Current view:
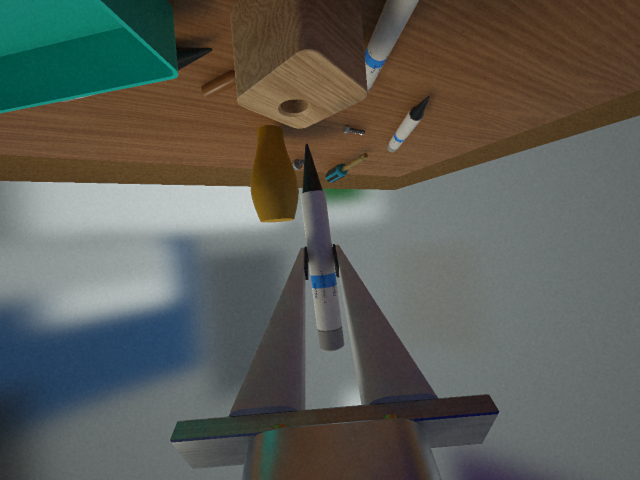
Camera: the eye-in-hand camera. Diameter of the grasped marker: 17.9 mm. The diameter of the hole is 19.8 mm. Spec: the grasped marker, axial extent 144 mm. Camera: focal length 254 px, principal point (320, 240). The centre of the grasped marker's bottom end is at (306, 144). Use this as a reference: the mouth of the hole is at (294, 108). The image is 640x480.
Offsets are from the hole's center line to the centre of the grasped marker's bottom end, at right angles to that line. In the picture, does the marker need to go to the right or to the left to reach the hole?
It needs to go to the left.
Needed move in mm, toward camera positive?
2.8 mm
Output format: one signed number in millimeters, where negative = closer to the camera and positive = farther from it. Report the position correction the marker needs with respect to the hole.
-2.8
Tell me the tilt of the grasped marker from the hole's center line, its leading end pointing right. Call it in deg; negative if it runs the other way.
-2
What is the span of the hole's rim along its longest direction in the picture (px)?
28
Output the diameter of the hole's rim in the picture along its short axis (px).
15
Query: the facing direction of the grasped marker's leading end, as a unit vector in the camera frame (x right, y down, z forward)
[-0.12, -0.99, 0.01]
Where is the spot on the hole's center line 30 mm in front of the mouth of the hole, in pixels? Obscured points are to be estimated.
(298, 151)
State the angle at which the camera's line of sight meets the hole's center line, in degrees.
62
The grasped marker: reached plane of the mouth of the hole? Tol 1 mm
no
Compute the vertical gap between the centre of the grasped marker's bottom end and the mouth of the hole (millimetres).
24.2
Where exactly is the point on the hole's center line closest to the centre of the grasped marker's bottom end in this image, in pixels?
(297, 143)
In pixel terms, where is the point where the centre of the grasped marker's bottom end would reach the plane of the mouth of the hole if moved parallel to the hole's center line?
(303, 110)
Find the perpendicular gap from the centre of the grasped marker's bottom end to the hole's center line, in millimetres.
6.7
